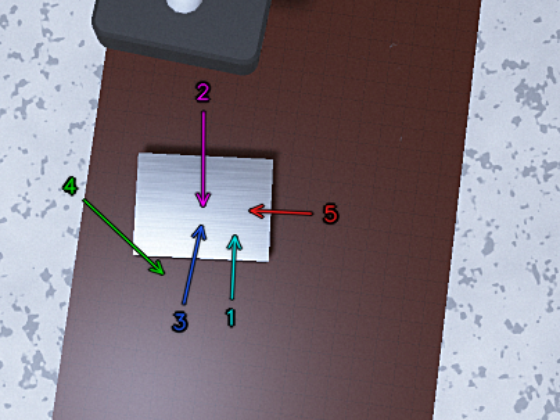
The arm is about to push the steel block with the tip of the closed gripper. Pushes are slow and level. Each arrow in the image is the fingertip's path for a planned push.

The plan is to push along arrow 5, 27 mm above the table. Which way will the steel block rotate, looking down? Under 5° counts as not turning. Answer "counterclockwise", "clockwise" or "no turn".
no turn
